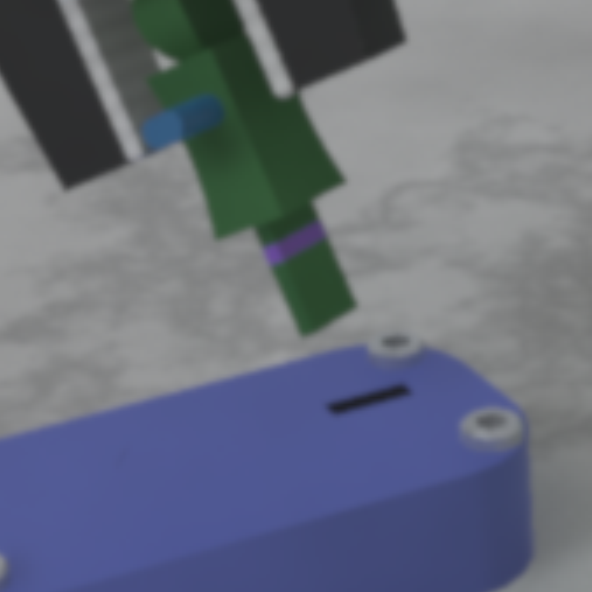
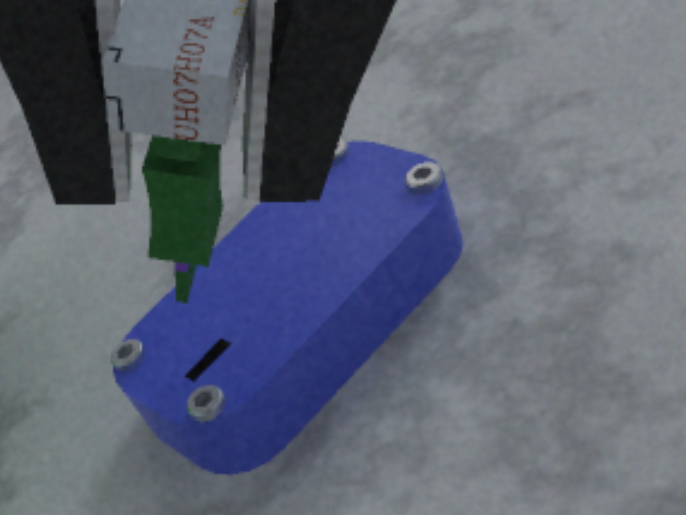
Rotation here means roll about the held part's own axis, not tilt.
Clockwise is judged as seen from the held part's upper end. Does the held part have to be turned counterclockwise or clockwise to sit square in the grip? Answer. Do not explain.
counterclockwise

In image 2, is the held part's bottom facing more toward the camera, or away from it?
away

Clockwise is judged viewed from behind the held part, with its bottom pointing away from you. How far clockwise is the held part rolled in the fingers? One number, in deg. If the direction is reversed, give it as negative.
+12
